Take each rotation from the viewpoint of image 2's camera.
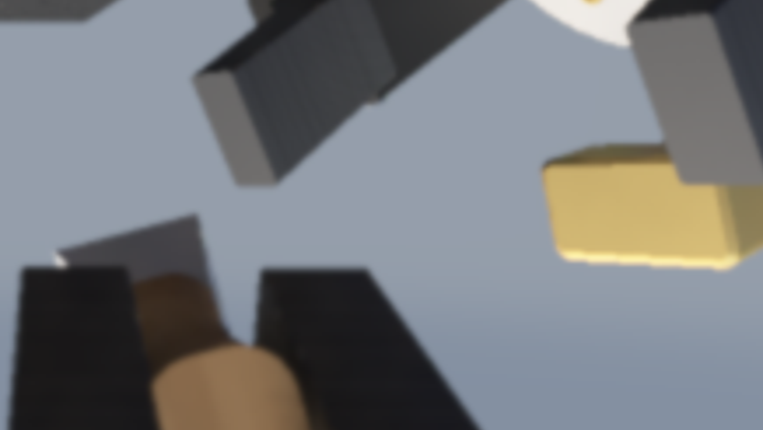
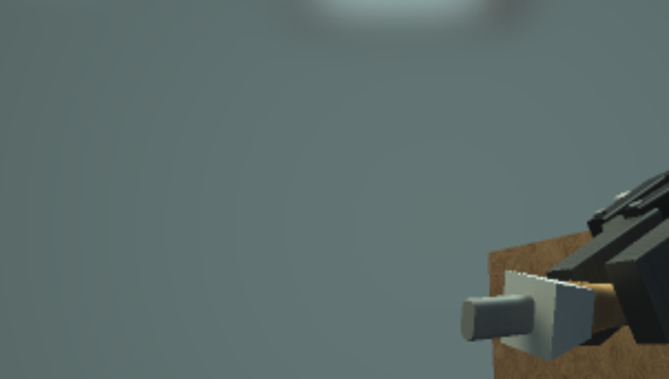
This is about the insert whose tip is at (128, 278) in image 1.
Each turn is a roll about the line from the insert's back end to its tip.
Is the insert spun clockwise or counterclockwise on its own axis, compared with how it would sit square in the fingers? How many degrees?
Clockwise, 15 degrees
